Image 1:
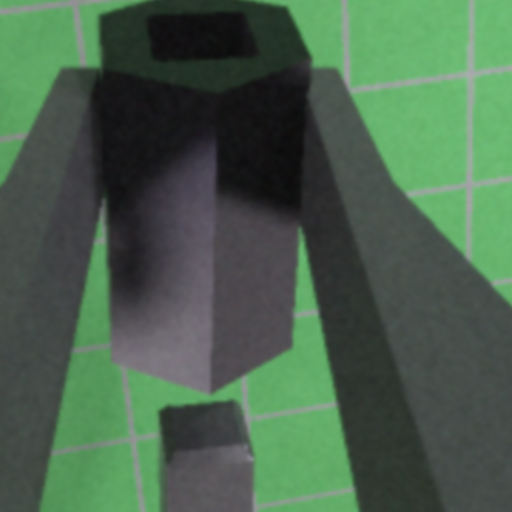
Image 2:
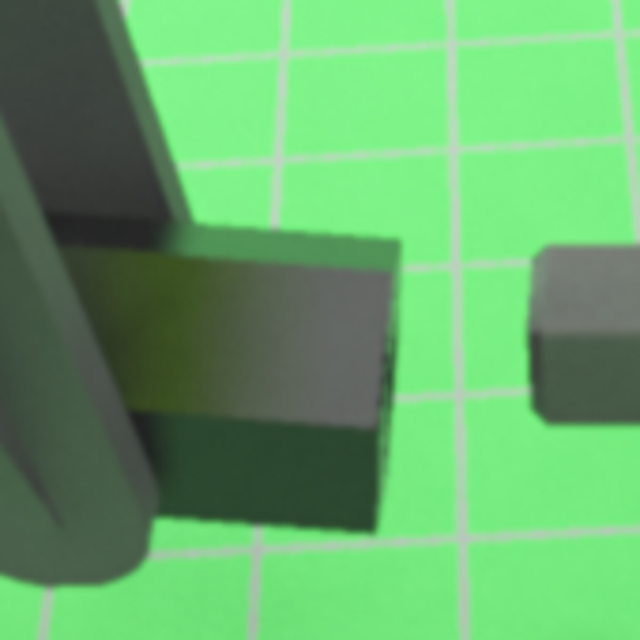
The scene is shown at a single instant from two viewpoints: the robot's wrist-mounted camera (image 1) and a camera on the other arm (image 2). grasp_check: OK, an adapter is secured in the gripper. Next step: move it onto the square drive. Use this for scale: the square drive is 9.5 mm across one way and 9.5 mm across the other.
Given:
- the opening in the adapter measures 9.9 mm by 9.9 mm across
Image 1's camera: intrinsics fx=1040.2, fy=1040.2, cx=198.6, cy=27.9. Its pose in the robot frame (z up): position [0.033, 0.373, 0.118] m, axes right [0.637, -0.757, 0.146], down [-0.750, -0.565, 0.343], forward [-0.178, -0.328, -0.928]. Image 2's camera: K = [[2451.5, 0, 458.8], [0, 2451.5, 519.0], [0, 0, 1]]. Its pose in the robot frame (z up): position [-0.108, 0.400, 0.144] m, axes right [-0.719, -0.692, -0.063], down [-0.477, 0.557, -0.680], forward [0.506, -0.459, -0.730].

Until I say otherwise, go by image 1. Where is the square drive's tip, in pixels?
(205, 424)

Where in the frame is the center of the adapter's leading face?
(196, 321)

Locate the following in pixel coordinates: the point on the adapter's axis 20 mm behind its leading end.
(198, 169)

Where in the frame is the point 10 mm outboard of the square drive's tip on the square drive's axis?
(205, 348)

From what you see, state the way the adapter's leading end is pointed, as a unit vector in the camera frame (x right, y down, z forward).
[-0.01, 0.90, 0.44]

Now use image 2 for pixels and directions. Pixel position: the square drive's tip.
(529, 334)

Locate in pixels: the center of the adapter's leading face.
(391, 385)

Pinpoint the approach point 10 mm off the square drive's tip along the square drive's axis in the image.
(387, 334)

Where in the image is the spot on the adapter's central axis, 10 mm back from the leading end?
(251, 374)

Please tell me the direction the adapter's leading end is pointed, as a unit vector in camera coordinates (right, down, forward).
[1.00, 0.08, -0.01]

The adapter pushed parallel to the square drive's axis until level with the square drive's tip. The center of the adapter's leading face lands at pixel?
(532, 386)

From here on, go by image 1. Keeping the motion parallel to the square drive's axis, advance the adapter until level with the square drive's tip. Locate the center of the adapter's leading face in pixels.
(195, 396)

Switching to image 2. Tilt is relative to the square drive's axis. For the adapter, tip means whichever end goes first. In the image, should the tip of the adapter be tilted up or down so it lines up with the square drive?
up

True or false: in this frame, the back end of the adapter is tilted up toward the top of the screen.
True

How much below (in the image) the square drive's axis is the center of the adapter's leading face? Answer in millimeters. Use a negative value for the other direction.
4

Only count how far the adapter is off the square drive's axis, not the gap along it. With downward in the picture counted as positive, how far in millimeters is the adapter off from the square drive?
+4 mm

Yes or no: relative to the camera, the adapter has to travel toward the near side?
Yes

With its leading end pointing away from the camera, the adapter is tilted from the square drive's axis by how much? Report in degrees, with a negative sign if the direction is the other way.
5

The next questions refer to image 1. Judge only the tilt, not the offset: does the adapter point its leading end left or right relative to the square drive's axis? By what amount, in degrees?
0°

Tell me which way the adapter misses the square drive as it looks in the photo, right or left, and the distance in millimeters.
Left, 1 millimeter

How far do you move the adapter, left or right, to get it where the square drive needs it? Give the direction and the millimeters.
1 mm right

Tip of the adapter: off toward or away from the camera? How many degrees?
Away, 6°

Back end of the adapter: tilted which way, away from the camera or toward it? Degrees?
Toward the camera, 6°
